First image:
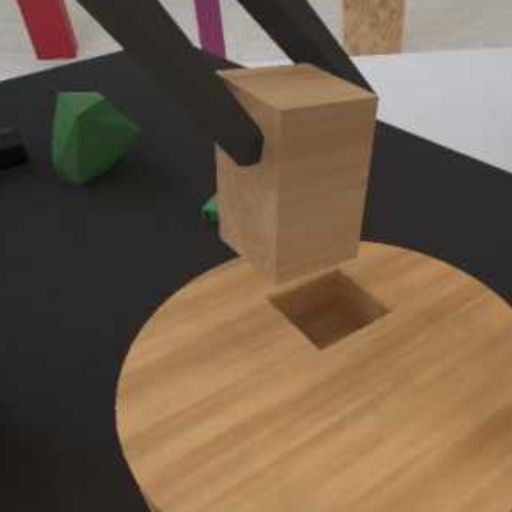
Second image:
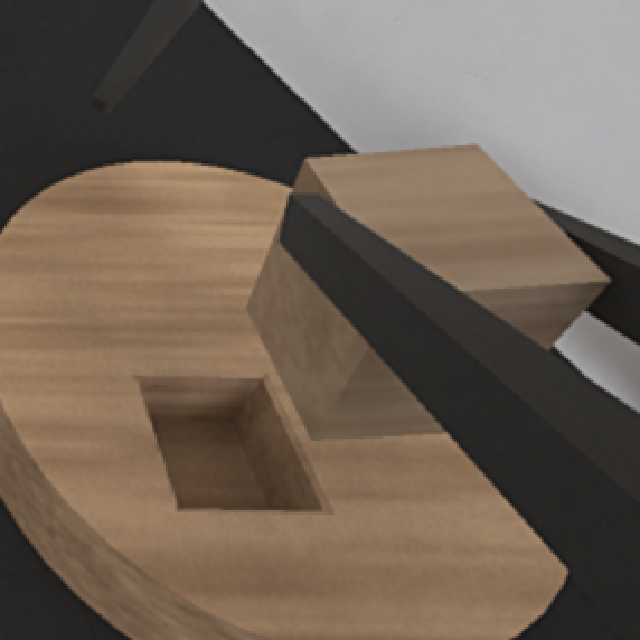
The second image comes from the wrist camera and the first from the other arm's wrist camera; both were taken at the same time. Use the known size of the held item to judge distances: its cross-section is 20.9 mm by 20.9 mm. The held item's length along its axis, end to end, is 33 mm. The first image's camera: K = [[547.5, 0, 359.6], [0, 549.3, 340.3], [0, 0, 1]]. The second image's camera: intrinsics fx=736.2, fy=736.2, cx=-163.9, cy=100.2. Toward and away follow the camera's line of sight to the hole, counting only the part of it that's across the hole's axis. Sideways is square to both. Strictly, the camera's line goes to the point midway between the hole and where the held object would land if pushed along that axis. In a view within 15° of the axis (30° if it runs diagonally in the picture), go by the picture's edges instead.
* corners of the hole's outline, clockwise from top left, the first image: [268, 298], [337, 266], [391, 309], [320, 348]
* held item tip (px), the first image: [288, 247]
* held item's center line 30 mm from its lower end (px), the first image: [294, 101]
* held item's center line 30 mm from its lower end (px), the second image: [432, 230]
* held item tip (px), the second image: [351, 365]
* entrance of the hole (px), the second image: [225, 436]
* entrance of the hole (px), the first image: [329, 303]
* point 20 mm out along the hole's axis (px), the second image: [270, 369]
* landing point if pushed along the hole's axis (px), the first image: [293, 321]
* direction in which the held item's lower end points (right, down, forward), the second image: [0.12, 0.76, 0.63]
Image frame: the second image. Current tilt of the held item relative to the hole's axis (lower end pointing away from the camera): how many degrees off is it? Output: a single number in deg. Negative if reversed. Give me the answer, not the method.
+6
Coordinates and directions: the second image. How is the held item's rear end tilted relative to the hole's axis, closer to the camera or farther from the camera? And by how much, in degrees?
closer, 6 degrees
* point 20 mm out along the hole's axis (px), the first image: [329, 236]
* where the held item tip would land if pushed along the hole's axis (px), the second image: [292, 437]
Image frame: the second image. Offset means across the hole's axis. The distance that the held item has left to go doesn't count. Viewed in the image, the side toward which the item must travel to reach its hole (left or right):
Left
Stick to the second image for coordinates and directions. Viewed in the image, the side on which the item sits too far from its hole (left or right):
Right
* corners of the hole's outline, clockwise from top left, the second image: [137, 373], [263, 375], [326, 509], [180, 506]
